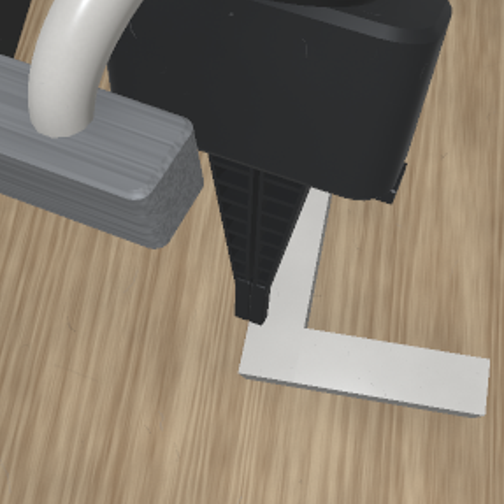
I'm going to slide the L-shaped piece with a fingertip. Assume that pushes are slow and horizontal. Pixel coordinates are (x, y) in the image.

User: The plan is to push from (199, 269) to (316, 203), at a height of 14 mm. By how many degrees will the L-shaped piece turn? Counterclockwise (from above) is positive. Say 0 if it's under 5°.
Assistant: -19
